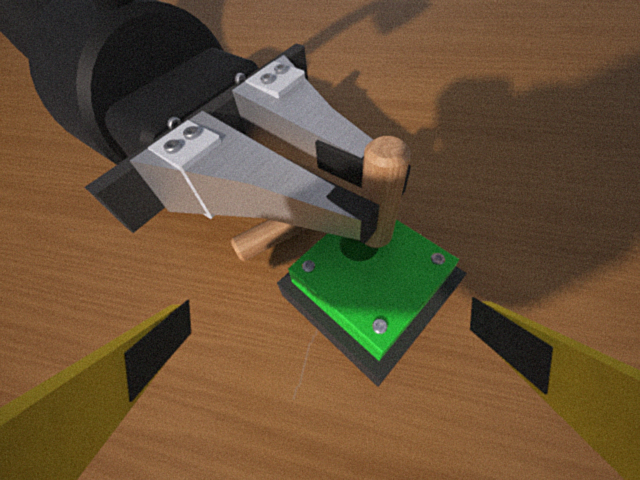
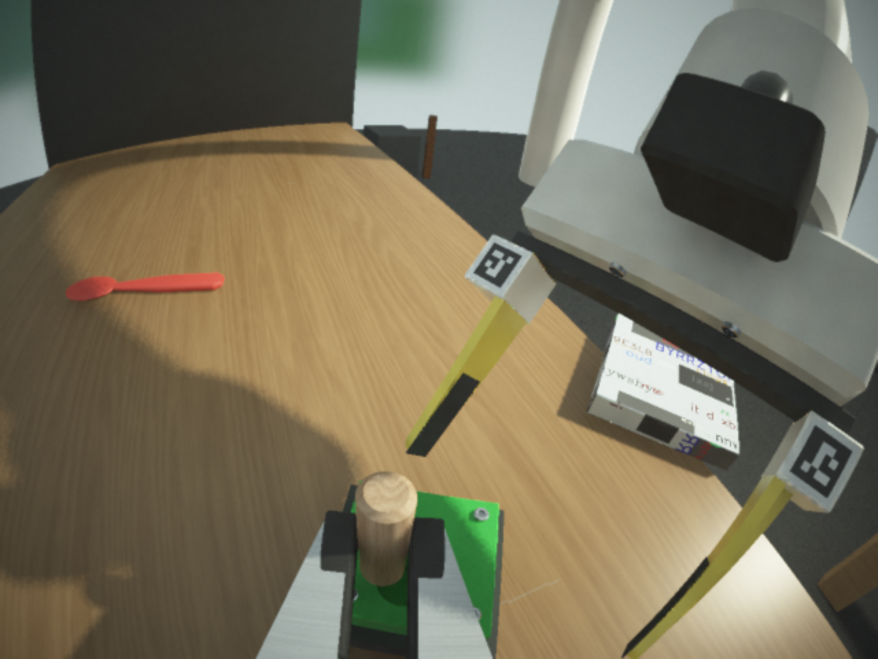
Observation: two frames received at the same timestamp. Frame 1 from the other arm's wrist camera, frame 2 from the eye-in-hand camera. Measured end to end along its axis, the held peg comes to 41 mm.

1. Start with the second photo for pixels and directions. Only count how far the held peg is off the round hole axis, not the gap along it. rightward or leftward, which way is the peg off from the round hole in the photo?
leftward
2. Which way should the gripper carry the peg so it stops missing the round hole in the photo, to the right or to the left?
It should carry it to the right.
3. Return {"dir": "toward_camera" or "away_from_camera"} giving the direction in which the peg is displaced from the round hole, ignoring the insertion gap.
{"dir": "away_from_camera"}
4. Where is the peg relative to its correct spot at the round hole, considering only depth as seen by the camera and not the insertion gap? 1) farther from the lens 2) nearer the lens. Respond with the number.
1
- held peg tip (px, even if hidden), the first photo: (375, 236)
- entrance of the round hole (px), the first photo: (358, 244)
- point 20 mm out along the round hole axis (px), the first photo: (361, 210)
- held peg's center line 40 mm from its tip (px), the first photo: (387, 150)
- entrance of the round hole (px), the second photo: (403, 581)
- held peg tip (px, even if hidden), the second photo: (382, 567)
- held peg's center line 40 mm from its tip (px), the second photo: (386, 495)
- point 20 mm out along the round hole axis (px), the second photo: (408, 554)
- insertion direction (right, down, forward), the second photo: [-0.11, 0.78, 0.62]
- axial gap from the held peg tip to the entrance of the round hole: 1 mm
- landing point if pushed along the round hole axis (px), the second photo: (382, 568)
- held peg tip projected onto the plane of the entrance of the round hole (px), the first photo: (375, 237)
